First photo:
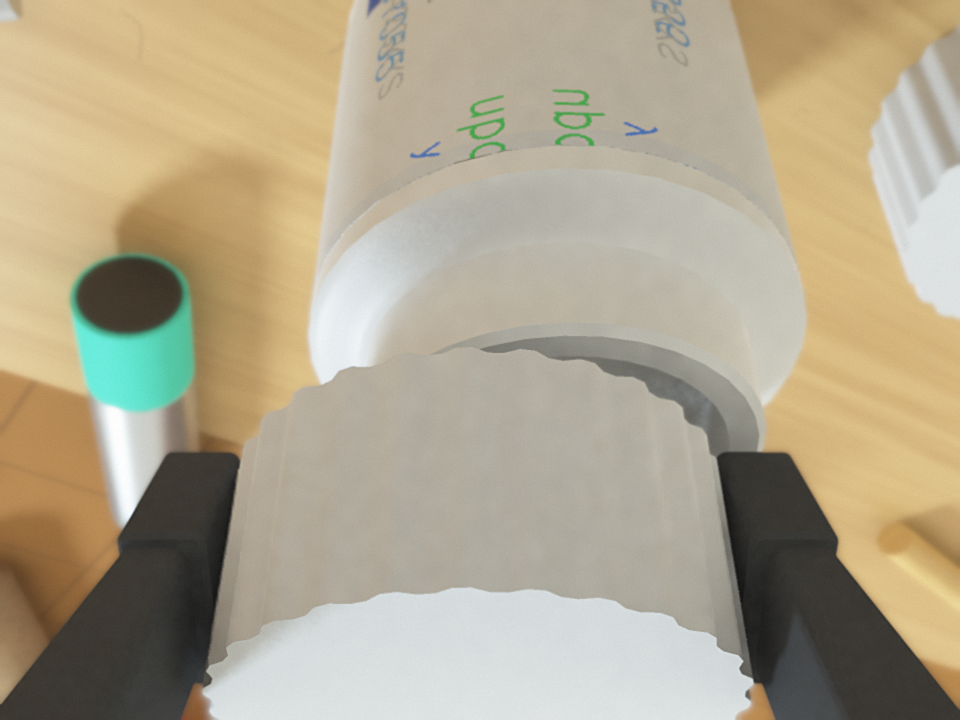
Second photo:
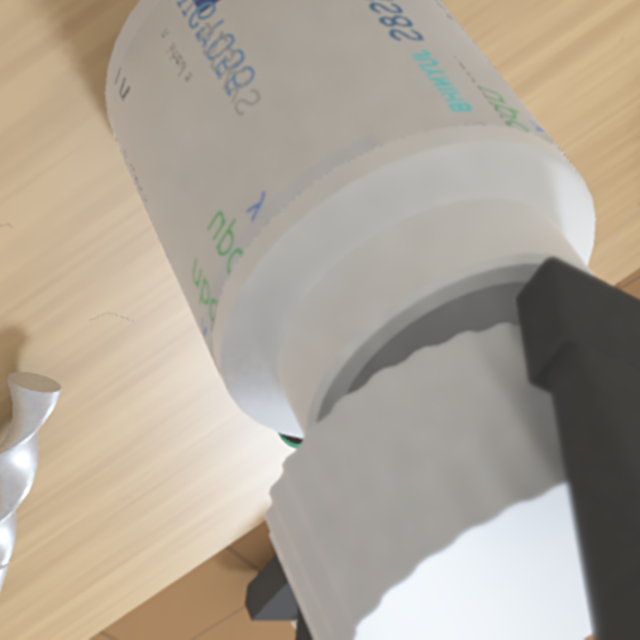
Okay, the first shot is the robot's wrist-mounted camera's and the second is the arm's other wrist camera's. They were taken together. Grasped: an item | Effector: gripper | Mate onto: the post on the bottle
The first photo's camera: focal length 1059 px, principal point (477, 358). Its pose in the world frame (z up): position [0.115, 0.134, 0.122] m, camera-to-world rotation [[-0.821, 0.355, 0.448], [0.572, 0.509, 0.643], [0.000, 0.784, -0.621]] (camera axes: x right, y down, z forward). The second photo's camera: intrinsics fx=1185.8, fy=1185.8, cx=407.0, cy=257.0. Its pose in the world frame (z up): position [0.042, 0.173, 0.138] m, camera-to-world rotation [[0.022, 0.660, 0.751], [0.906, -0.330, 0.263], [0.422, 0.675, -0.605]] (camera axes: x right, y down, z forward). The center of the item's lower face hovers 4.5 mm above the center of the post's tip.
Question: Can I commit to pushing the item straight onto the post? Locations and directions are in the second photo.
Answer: Not yet. Shift the item 7 mm right and 5 mm towards the camera. Then slide it straight on.

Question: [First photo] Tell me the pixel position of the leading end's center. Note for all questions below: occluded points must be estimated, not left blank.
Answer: (478, 495)

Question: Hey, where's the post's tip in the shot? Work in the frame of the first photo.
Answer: (561, 459)

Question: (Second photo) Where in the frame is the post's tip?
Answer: (464, 380)

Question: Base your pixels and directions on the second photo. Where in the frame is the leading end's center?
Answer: (442, 453)

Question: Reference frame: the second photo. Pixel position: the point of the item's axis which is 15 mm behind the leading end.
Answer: (500, 556)

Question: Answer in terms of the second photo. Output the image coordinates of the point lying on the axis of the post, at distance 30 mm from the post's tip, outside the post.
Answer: (592, 590)

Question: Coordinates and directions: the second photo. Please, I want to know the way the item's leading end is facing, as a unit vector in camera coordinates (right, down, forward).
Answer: [-0.42, -0.67, 0.61]

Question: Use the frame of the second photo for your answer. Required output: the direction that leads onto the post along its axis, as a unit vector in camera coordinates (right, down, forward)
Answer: [-0.42, -0.67, 0.61]

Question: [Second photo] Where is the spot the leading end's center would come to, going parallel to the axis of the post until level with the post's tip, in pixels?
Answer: (426, 425)

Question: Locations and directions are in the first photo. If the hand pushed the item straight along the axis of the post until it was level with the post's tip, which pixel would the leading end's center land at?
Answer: (477, 456)

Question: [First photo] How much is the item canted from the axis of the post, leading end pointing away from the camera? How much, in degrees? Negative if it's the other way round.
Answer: 0

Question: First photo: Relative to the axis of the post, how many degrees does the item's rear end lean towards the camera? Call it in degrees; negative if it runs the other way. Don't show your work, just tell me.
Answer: 0
